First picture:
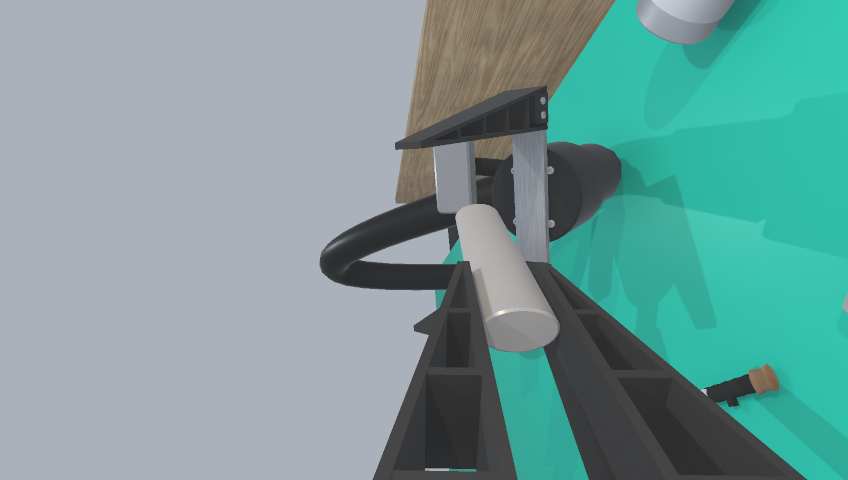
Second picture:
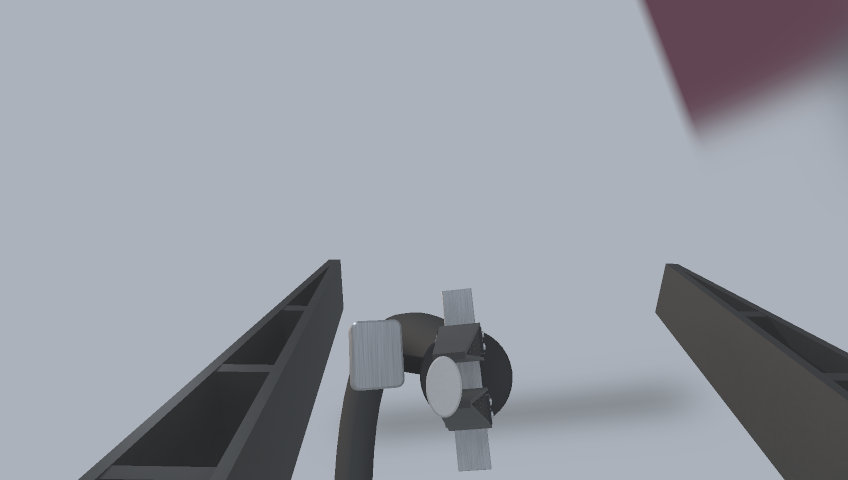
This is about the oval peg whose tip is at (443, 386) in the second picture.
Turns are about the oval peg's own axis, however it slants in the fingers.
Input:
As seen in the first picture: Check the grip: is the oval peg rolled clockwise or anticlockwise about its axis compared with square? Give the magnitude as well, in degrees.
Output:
4 degrees anticlockwise

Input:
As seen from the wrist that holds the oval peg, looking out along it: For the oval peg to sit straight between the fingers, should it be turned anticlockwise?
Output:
No
